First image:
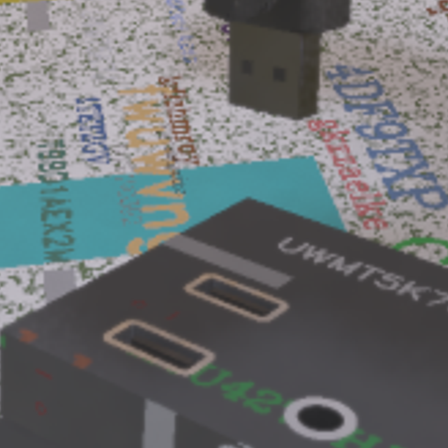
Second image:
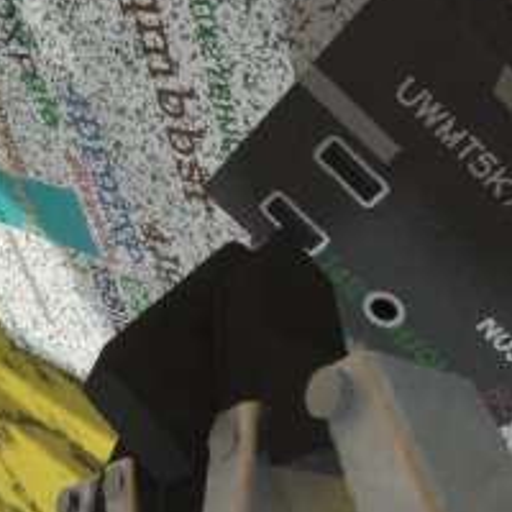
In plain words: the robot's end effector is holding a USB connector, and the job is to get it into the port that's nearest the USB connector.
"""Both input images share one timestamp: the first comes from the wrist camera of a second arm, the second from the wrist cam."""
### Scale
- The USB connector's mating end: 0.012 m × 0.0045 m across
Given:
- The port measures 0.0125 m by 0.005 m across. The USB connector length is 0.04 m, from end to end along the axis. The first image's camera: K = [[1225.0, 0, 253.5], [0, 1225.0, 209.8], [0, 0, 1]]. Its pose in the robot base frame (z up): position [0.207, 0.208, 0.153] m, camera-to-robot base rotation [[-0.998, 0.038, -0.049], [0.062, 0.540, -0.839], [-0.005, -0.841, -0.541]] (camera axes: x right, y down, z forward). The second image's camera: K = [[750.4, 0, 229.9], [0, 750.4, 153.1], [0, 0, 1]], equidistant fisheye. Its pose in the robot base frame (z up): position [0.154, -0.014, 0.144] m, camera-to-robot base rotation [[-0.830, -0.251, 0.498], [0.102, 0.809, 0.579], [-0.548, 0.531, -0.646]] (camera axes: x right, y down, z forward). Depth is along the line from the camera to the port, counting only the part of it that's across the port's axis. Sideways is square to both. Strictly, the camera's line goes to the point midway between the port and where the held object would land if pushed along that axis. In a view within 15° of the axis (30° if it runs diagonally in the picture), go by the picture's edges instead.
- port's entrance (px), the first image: (236, 297)
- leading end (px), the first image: (272, 109)
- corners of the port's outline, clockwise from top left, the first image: (190, 289), (210, 277), (282, 305), (263, 318)
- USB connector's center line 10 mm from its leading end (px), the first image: (274, 35)
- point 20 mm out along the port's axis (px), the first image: (248, 168)
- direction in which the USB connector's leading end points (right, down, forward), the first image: [-0.03, 0.94, 0.34]
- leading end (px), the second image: (301, 261)
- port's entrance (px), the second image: (351, 171)
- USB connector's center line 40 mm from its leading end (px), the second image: (139, 426)
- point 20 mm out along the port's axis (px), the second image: (307, 230)
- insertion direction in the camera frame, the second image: [0.47, -0.44, 0.76]
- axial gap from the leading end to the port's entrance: 28.4 mm
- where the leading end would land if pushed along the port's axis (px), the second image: (364, 172)
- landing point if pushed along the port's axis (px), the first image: (253, 296)
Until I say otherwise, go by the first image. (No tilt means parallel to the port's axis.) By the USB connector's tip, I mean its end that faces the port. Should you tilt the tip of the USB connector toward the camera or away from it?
away
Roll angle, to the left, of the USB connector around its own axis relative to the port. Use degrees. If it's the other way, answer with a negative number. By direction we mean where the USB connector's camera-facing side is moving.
5
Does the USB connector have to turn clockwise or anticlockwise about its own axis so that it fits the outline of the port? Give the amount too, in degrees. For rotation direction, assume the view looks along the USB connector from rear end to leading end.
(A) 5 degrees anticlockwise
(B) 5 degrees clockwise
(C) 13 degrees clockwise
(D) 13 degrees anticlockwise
A
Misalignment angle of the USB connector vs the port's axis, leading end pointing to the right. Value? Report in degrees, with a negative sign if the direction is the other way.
3
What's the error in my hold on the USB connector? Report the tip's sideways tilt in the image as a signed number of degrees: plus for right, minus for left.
3°
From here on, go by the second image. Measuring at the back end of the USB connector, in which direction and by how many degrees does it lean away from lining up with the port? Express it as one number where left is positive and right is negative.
+5°
